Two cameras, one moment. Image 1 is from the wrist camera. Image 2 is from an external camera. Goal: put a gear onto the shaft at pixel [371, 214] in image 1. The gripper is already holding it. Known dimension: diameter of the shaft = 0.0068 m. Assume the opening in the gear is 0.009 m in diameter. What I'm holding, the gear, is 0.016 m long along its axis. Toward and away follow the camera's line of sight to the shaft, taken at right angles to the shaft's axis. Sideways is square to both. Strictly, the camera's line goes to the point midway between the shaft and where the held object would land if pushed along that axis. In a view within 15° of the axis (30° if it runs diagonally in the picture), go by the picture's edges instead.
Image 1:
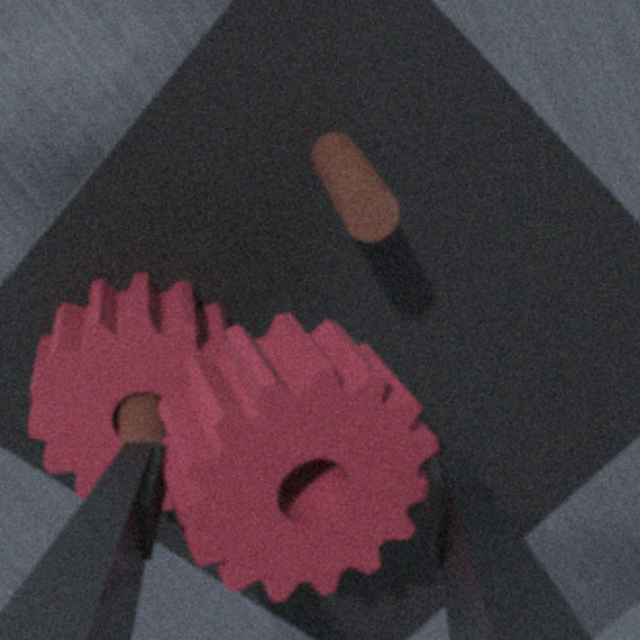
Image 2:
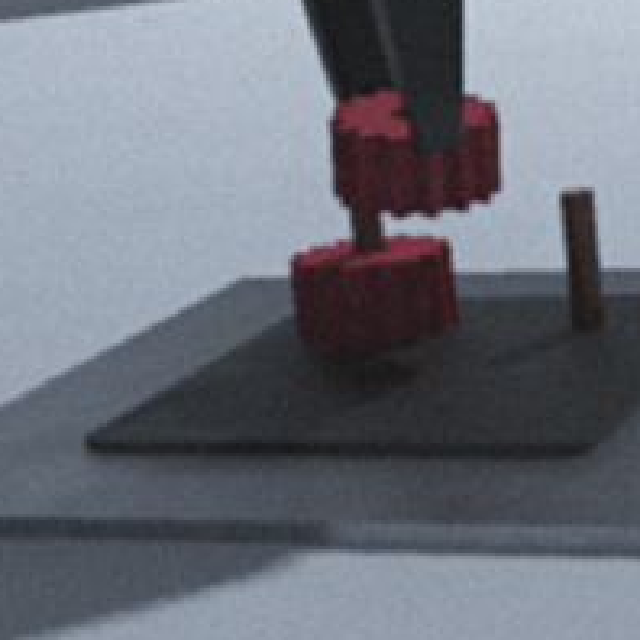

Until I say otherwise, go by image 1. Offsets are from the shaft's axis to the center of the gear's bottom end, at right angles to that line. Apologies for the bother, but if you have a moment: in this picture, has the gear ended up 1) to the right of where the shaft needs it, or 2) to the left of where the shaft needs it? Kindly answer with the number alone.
2

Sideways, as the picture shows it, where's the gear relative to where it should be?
Too far left

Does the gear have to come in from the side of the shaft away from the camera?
Yes

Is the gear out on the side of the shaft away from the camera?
Yes

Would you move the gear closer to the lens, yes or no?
Yes

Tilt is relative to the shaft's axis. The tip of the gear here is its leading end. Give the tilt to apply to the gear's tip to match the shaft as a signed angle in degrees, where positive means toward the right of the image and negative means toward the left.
+9°

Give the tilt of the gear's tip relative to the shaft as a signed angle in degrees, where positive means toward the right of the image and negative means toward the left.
-9°

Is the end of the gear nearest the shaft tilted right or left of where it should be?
left
